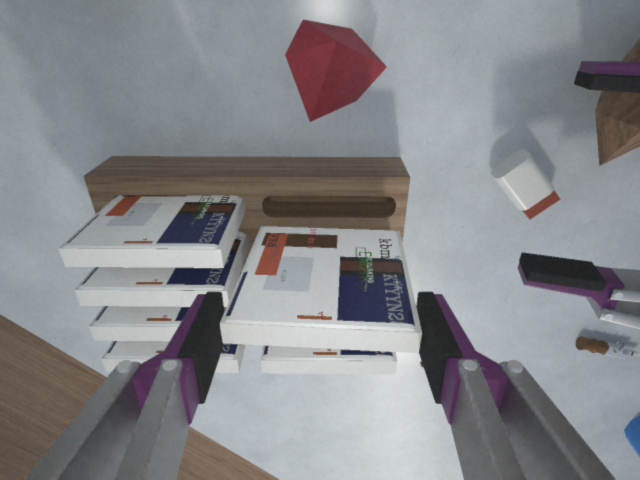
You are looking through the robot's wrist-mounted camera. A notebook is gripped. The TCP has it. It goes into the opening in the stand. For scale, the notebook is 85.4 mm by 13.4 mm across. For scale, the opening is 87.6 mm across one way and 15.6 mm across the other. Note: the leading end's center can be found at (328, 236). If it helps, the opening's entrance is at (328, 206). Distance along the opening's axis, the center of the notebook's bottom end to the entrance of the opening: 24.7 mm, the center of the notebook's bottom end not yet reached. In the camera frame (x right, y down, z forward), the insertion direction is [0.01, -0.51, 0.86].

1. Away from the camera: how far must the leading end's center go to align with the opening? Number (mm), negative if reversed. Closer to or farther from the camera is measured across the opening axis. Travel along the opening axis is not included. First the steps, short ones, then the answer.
Leading end at (328, 236), opening at (328, 206)
Gap along the axis ≈ 24.7 mm
Pushed straight in, it lands at (328, 218)
Its miss has a component of 11.5 px farther from the camera
Scale that way ≈ 1.35 px/mm
Offset = 11.5 / 1.35 = 8.5 mm
Answer: -8.5
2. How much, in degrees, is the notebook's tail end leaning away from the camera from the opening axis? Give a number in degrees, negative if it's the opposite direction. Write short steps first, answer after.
Leading end at (328, 236)
50 mm back along its center line: (323, 285)
If it were straight, that would be at (329, 286)
The difference has a component of 1.1 px closer to the camera
At about 1.59 px/mm, that's 1.1 / 1.59 = 0.7 mm
Its tail end leans asin(0.7 / 50) = 1° that way, so its leading end points farther from the camera
Answer: -1
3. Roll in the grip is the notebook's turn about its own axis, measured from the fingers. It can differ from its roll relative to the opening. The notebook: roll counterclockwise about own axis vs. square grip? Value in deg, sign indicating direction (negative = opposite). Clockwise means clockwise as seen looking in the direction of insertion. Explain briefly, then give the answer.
Across its leading end, its midline runs from (260, 234) to (397, 239)
Square in the fingers, that would run from (260, 234) to (397, 239)
So it's rolled about 0°
Answer: 0
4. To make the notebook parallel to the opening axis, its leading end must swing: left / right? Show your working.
Leading end at (328, 236)
50 mm back along its center line: (323, 285)
If it were straight, that would be at (329, 286)
The difference has a component of 5.5 px left
At about 1.98 px/mm, that's 5.5 / 1.98 = 2.8 mm
Its tail end leans asin(2.8 / 50) = 3° that way, so its leading end points right
Answer: left
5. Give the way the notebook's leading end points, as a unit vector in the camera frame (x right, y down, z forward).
[0.07, -0.49, 0.87]
